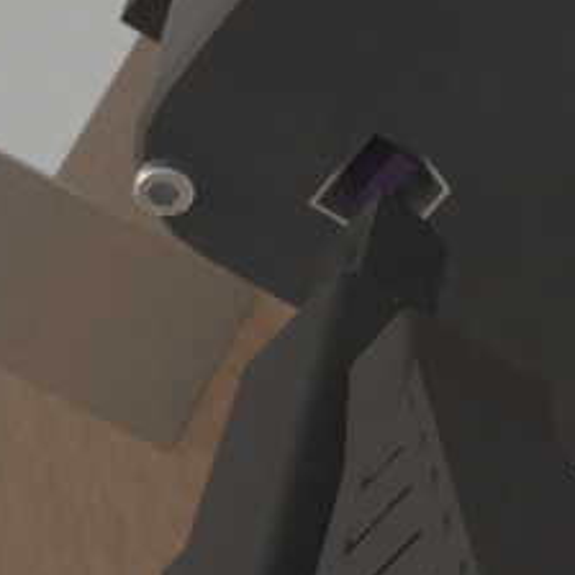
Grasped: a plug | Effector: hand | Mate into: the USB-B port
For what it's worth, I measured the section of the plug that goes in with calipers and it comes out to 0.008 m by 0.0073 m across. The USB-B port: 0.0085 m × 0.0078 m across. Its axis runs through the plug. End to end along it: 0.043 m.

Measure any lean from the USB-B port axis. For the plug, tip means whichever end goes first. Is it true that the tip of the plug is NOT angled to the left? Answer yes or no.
yes
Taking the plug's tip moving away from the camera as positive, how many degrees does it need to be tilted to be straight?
1.7°
